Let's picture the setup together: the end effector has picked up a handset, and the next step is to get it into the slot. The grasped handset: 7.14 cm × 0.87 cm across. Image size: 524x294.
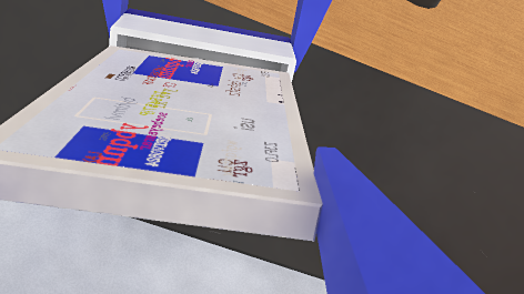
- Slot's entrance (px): (202, 62)
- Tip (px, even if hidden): (199, 69)
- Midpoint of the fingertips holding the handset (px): (155, 166)
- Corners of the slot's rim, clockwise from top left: (117, 33), (288, 64), (283, 89), (115, 61)
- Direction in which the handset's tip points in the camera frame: [-0.02, -0.33, 0.94]
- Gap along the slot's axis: 2.02 cm
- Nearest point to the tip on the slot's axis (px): (198, 77)
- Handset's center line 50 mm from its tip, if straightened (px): (187, 119)
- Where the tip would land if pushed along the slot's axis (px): (203, 55)

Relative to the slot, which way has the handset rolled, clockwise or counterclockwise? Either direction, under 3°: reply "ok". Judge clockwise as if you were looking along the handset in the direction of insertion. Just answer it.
ok

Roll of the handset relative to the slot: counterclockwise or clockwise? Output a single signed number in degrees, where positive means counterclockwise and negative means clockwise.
2

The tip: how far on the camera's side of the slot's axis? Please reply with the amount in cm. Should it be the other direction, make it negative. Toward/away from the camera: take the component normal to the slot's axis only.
0.35

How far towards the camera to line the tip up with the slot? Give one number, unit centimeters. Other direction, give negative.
-0.35

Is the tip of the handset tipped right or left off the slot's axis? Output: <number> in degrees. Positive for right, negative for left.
2

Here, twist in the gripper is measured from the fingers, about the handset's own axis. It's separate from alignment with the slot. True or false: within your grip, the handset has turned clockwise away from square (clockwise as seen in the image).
True

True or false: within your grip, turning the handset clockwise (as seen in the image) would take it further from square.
True

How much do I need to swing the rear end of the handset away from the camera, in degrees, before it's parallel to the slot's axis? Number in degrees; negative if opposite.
5

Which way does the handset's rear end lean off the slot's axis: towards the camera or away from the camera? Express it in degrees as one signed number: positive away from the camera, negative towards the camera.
-5
